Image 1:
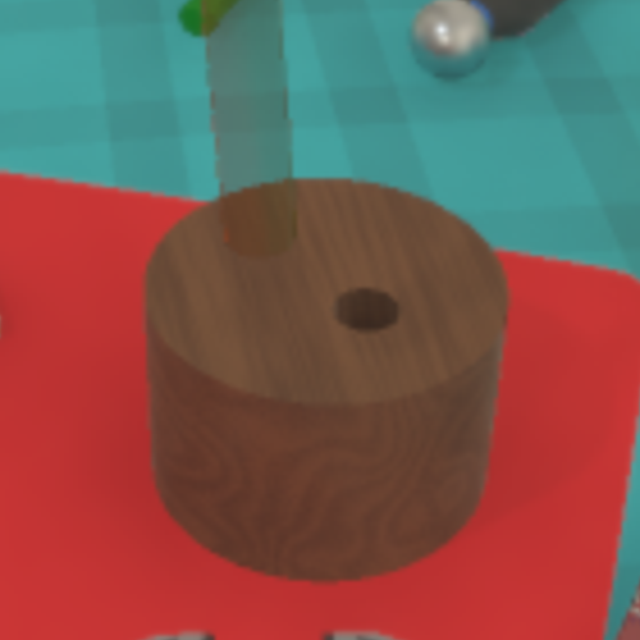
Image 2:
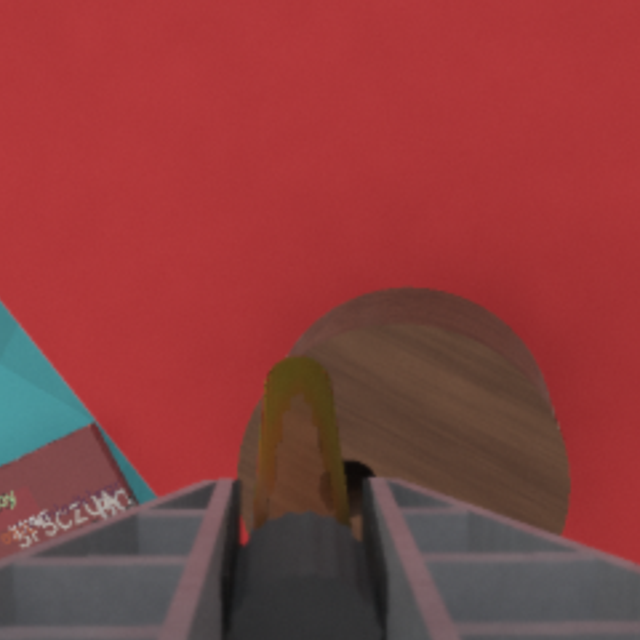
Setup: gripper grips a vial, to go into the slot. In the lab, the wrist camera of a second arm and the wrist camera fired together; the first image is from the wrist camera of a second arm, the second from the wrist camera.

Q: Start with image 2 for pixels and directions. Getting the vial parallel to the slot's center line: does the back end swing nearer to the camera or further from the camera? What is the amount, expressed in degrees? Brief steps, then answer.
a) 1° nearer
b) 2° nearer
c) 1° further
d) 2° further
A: Tip at (298, 387)
50 mm back along its center line: (300, 500)
If it were straight, that would be at (240, 499)
The difference has a component of 18.4 px nearer to the camera
At about 8.61 px/mm, that's 18.4 / 8.61 = 2.1 mm
Its back end leans asin(2.1 / 50) = 2° that way, so its tip points further from the camera
Answer: d
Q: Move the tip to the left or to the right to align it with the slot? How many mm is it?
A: Right, 13.3 mm
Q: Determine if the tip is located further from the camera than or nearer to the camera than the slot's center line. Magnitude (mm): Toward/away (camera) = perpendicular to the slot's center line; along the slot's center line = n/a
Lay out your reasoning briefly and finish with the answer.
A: Image 2: tip at (298, 387), slot at (349, 488)
Image 1: tip at (261, 240), slot at (366, 309)
Let g be the gap along the axis, d the offset away from image 2's camera, and s the offset to the right in image 2
s ≈ -13.3 mm
In image 2 it looks -12.7 mm out along the axis: 0.34 g + 0.94 d + 0.09 s = -12.7
In image 1 it looks 8.7 mm out along the axis: 0.78 g + 0.26 d + 0.58 s = 8.7
Solving: g = 28.6 mm, d = -22.6 mm
Answer: Nearer, 22.6 mm
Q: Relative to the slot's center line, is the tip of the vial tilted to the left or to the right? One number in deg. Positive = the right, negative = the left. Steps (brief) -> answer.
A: Tip at (298, 387)
50 mm back along its center line: (300, 500)
If it were straight, that would be at (240, 499)
The difference has a component of 57.6 px to the right
At about 9.2 px/mm, that's 57.6 / 9.2 = 6.3 mm
Its back end leans asin(6.3 / 50) = 7° that way, so its tip points to the left
Answer: -7
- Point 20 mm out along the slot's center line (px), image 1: (372, 206)
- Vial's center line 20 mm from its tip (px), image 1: (250, 112)
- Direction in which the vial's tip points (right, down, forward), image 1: [0.07, 0.77, 0.63]
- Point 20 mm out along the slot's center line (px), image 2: (338, 529)
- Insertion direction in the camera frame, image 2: [0.12, -0.25, 0.96]
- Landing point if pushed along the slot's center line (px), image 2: (319, 347)
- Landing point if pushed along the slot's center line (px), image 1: (260, 393)
